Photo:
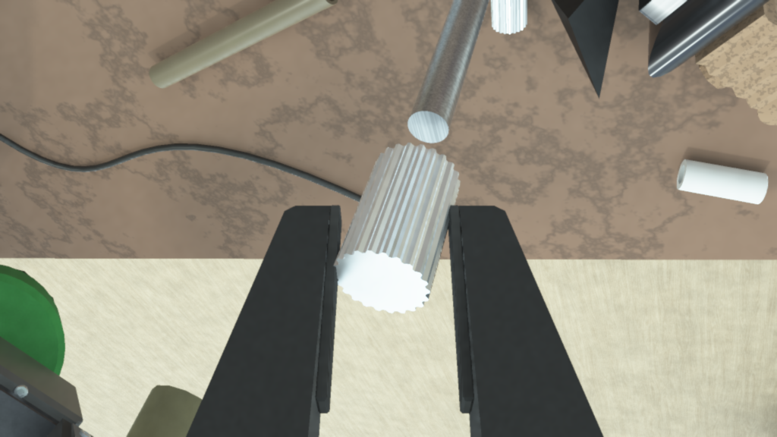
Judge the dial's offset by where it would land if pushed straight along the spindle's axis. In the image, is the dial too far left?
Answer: No
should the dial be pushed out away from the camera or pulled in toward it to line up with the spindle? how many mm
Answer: pulled in toward the camera, 1.8 mm
